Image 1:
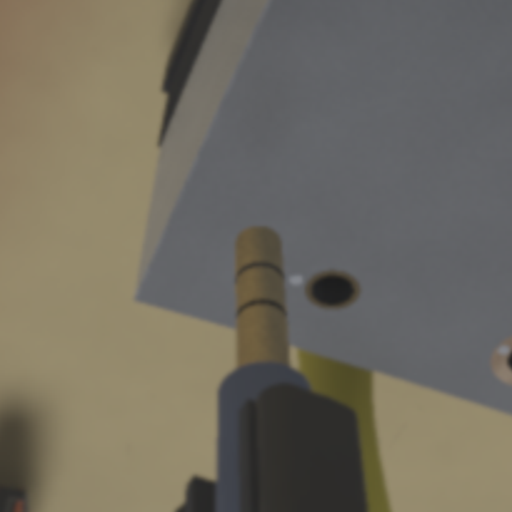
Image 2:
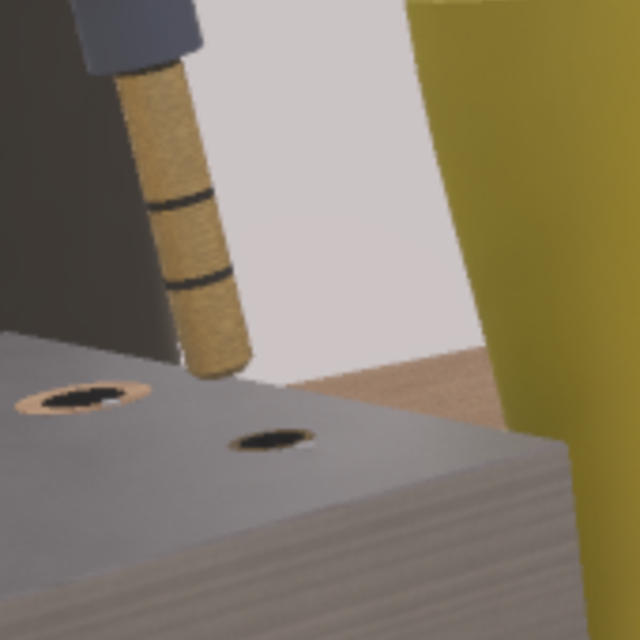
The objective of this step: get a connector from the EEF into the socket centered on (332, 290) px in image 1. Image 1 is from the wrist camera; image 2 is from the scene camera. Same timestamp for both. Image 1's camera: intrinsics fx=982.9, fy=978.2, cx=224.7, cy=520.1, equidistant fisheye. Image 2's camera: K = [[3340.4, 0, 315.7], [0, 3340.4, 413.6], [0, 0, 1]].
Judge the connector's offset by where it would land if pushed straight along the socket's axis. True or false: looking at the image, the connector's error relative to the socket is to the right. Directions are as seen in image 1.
False
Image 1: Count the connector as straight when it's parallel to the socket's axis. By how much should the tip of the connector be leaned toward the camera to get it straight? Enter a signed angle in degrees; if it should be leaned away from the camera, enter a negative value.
5°
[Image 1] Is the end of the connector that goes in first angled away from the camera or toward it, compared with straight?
away
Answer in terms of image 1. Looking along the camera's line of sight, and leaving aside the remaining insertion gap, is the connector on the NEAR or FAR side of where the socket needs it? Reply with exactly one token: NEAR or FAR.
NEAR
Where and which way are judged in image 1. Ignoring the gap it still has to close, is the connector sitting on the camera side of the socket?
Yes
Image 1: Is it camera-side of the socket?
Yes.
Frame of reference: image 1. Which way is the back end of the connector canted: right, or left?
It's canted right.
